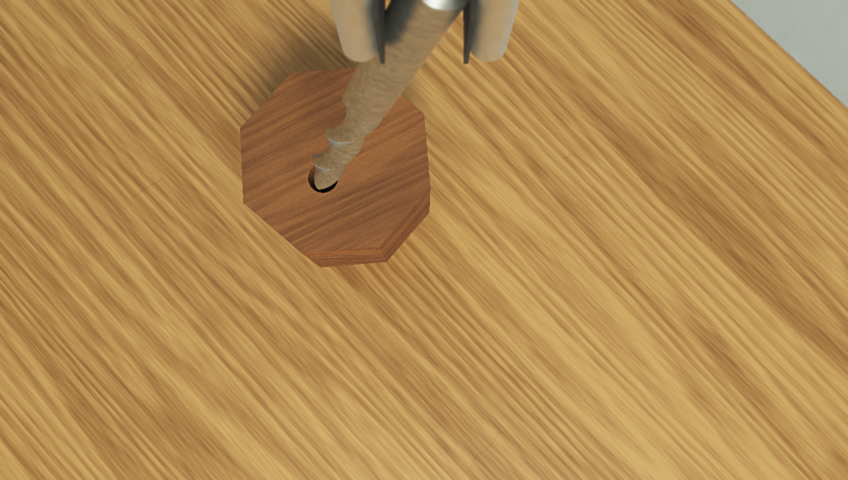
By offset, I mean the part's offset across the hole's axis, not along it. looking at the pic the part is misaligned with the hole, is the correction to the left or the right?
to the left
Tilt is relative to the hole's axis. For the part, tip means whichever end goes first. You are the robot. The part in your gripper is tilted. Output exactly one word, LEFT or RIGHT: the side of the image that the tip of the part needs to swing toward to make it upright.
RIGHT
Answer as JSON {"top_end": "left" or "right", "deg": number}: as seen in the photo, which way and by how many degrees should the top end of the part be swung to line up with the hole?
{"top_end": "left", "deg": 16.4}
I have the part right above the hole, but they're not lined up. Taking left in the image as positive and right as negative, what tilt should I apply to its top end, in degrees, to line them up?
16.4°
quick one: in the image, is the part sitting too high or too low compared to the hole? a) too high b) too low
b
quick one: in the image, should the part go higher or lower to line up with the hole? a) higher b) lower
a
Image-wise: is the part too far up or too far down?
Too far down
